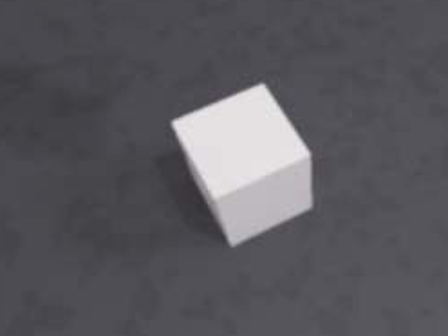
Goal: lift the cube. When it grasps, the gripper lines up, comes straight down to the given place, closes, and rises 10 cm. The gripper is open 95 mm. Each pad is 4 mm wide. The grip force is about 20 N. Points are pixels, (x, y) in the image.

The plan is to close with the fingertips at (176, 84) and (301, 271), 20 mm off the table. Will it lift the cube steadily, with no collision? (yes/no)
yes
